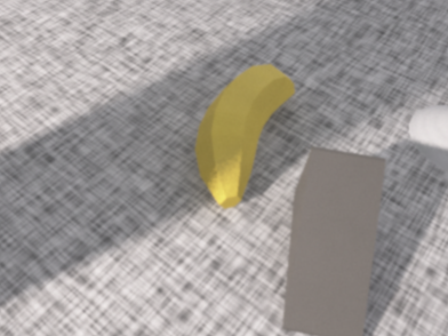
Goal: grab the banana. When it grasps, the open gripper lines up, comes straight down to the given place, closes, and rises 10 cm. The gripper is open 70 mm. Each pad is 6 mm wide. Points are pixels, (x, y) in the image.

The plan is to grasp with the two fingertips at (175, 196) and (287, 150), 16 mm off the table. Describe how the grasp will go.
It slips out of the fingers as they lift.
